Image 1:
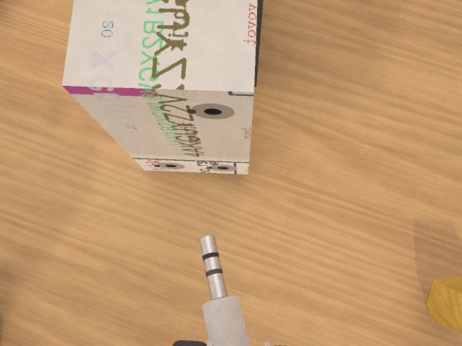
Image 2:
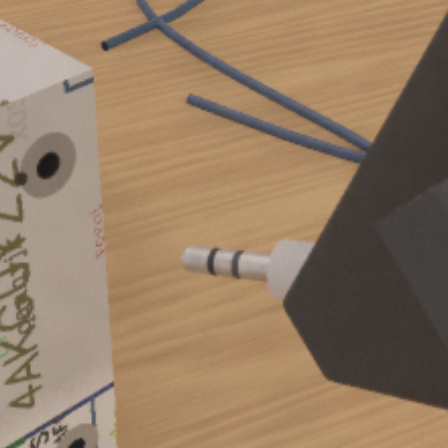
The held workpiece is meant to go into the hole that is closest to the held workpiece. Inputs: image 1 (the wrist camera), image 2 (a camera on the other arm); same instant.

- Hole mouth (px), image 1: (212, 111)
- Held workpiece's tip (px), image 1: (206, 236)
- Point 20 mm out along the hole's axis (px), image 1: (207, 198)
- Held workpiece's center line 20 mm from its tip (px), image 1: (226, 332)
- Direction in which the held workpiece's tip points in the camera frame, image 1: [-0.22, -0.87, 0.43]
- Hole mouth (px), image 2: (48, 165)
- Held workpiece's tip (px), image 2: (186, 258)
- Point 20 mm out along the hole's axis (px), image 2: (144, 224)
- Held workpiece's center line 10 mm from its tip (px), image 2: (254, 266)
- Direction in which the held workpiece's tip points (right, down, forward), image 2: [-0.87, -0.13, 0.48]
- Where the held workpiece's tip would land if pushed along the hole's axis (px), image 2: (49, 173)
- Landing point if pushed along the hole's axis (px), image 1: (213, 113)

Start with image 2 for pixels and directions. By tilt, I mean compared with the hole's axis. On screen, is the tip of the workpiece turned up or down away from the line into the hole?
down

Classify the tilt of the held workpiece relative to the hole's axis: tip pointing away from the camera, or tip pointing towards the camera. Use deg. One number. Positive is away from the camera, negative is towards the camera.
-2

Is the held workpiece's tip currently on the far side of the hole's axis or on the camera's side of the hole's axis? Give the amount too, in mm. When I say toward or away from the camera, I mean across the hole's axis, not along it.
Far side, 1 mm

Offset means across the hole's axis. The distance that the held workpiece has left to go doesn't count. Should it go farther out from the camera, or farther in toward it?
Farther in toward the camera, 1 mm.

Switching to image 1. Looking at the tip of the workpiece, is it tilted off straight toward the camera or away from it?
Away

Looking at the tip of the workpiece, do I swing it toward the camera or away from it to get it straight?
Toward

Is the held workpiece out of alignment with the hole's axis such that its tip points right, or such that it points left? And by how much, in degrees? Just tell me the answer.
Left, 15°

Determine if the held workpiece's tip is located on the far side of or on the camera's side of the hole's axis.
Far side
